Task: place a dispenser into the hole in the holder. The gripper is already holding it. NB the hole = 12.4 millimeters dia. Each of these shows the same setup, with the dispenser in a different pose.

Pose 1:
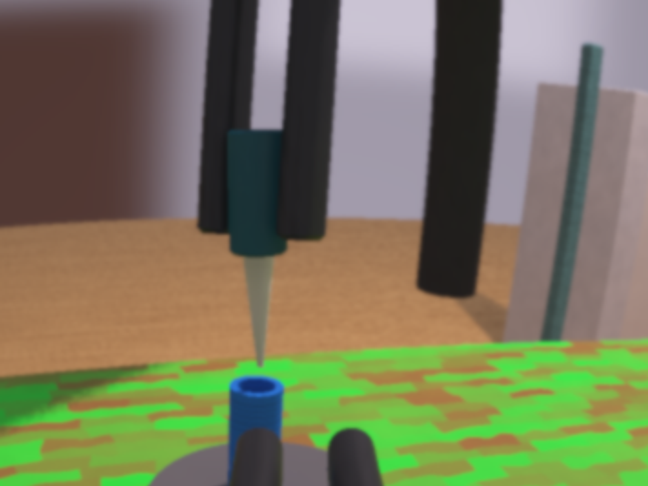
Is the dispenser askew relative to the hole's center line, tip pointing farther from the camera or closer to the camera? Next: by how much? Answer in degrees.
Closer, 2°
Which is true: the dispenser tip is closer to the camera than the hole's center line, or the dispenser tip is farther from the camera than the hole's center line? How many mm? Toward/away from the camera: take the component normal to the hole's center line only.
Closer, 1.4 mm
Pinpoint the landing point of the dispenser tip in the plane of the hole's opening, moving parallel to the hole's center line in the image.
(259, 387)

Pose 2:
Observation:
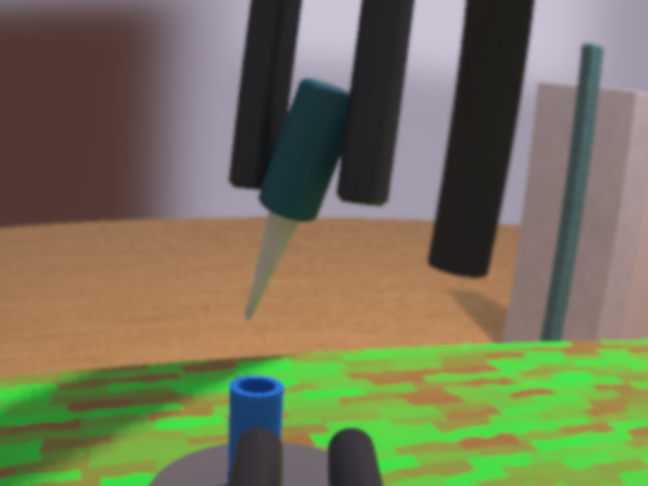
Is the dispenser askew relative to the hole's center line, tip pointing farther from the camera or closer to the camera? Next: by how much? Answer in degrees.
Farther, 9°
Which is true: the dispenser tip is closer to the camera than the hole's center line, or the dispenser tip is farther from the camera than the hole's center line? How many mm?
Closer, 5.1 mm
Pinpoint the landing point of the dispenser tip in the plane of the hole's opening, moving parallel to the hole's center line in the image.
(244, 391)

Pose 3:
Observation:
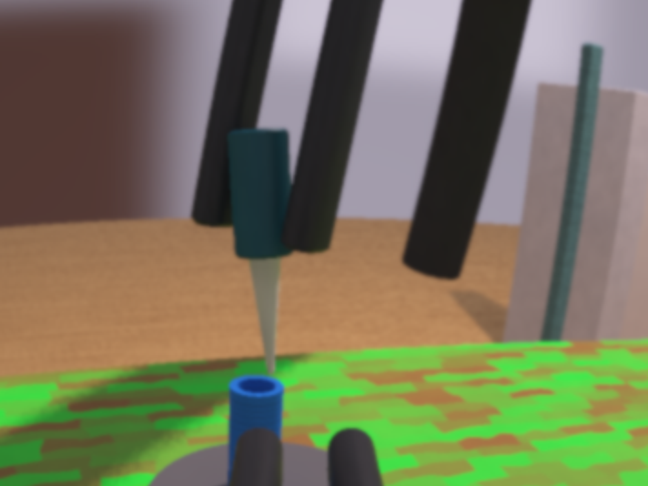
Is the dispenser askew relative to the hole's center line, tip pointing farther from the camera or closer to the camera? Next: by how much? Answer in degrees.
Closer, 5°
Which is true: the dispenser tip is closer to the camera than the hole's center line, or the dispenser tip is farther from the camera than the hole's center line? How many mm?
Closer, 7.9 mm
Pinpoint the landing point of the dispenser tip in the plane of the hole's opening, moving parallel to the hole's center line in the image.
(270, 395)

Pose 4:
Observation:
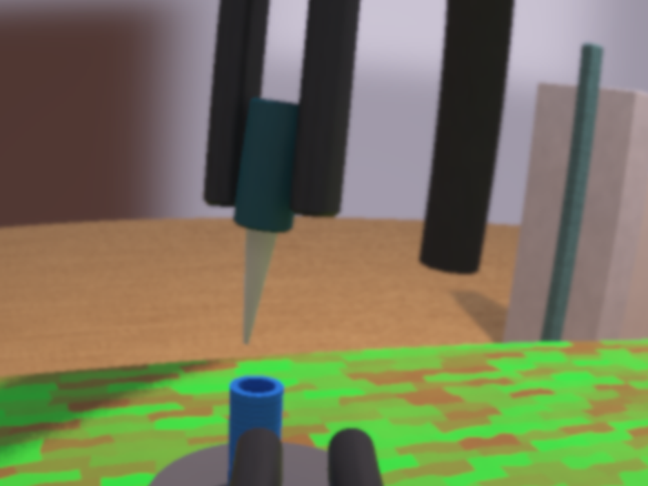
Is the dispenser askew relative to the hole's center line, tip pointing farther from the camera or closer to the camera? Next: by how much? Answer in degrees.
0°
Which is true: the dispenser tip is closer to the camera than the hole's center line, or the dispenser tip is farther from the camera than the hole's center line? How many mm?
Closer, 5.2 mm
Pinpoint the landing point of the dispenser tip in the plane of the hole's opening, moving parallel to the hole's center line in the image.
(244, 391)

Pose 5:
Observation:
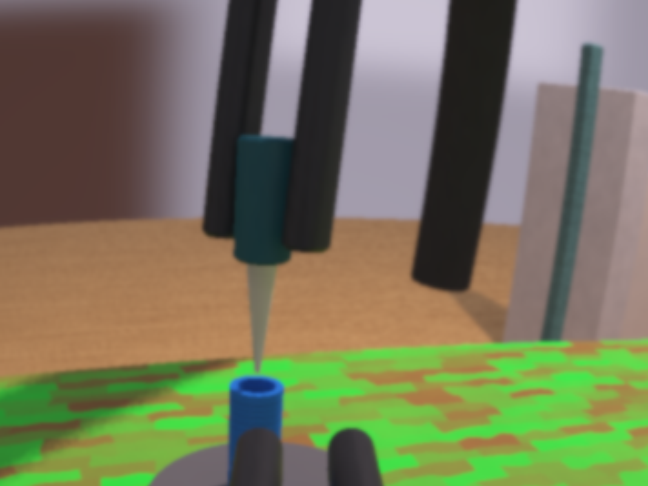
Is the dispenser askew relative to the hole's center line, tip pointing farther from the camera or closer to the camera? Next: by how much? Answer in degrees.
0°
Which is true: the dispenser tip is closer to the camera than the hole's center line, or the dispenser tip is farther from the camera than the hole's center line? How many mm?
0.0 mm
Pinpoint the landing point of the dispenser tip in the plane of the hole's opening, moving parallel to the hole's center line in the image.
(256, 385)
